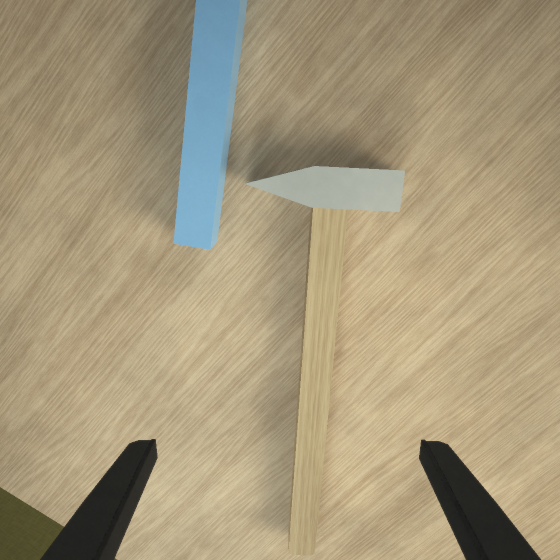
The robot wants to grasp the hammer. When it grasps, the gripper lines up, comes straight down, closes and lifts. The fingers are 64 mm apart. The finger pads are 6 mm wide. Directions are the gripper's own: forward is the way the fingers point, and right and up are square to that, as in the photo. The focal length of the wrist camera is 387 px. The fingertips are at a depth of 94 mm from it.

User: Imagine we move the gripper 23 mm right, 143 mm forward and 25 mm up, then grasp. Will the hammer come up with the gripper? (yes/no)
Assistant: yes

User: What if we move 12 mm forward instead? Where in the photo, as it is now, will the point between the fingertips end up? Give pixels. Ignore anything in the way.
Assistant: [287, 418]

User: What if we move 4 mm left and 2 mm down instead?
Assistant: [272, 454]

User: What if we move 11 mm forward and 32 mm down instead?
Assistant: [287, 511]

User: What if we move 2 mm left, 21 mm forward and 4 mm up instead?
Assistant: [281, 387]
